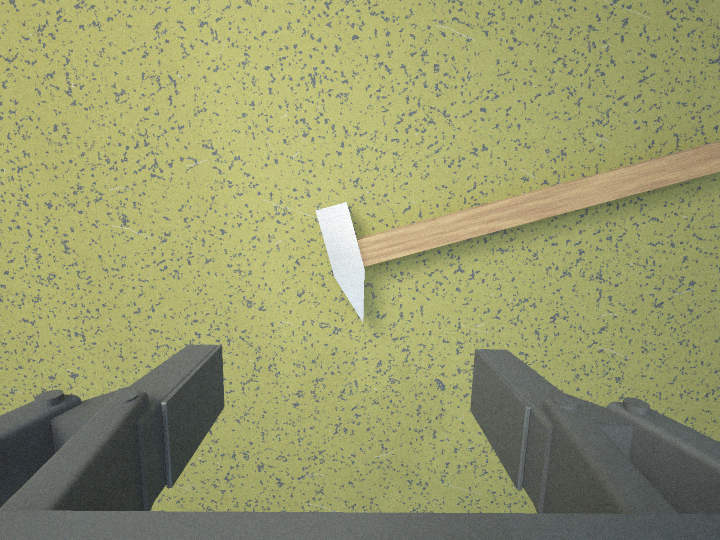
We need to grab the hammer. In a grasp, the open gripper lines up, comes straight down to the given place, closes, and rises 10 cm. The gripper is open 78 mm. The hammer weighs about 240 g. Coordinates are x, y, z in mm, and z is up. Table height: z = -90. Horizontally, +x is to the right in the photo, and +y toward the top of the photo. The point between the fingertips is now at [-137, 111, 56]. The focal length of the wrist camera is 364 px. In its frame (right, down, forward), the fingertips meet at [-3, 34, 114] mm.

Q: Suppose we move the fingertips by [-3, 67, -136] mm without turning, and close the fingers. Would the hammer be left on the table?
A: Yes
